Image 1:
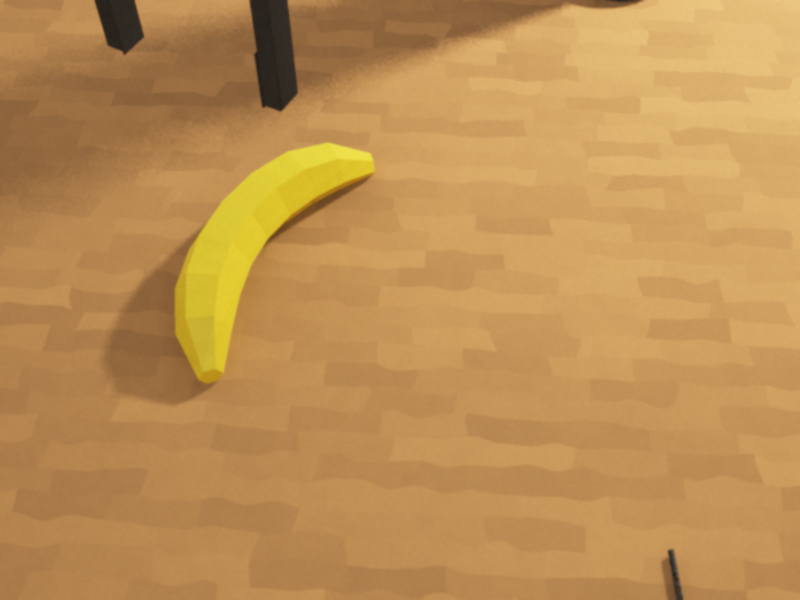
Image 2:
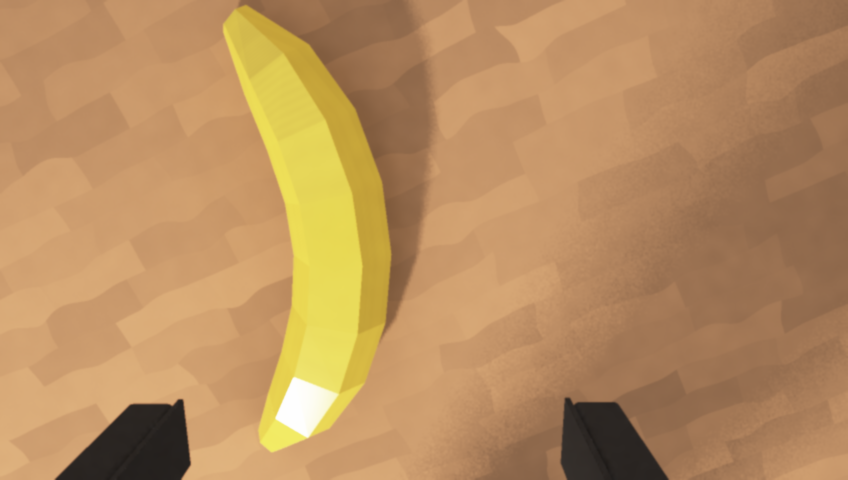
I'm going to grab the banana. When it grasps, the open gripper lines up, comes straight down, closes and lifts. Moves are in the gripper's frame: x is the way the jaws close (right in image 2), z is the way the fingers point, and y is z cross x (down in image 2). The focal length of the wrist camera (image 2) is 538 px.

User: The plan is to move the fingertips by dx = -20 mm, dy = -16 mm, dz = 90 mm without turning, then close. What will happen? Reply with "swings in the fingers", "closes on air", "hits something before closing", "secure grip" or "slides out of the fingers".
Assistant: secure grip
